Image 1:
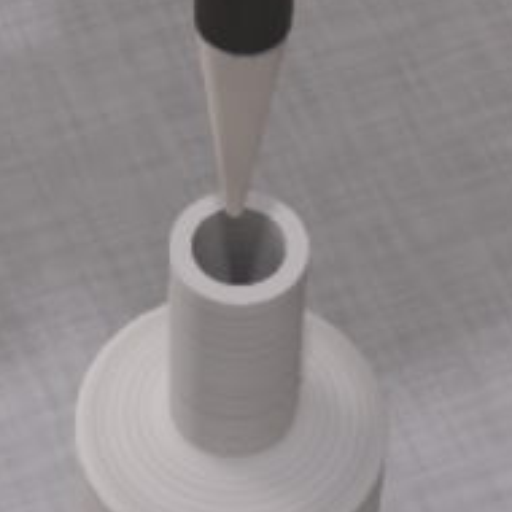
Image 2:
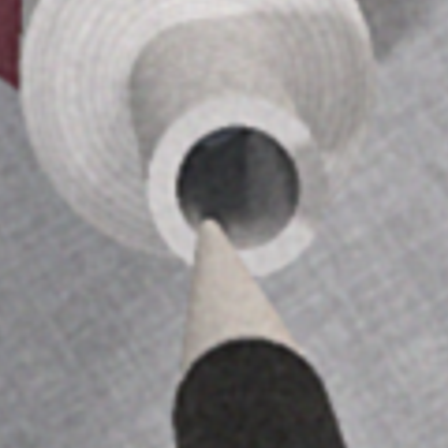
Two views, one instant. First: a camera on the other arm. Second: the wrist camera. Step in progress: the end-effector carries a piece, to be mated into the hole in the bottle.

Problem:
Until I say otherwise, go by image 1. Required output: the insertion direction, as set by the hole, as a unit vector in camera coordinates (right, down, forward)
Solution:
[0.01, 0.56, 0.83]
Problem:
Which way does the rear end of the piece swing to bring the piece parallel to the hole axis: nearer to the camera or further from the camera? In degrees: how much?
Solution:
1.3° further
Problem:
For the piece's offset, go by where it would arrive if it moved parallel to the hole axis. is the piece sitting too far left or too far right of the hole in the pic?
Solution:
too far left
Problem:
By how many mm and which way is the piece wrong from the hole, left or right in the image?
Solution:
1 mm left
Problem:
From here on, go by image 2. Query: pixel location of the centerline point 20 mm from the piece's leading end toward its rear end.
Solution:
(231, 329)
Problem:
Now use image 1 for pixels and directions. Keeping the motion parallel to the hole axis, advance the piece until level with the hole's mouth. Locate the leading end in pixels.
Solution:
(232, 272)
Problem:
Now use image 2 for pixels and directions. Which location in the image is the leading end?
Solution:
(209, 232)
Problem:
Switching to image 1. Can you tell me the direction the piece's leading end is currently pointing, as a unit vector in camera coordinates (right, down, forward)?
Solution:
[0.00, 0.54, 0.84]
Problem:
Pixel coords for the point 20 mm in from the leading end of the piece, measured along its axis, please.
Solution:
(239, 99)
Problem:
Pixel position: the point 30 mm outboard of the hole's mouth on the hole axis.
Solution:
(245, 81)
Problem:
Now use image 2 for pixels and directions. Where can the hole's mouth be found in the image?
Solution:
(237, 187)
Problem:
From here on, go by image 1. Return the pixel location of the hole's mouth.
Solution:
(238, 246)
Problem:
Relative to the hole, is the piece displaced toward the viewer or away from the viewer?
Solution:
Toward the viewer
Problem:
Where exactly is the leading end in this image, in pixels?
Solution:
(234, 209)
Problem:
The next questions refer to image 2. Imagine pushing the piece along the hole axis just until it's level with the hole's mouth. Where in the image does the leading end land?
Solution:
(195, 186)
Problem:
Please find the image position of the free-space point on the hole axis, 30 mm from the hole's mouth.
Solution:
(287, 318)
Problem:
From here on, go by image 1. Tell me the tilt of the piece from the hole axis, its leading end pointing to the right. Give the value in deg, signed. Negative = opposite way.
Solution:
-0.2
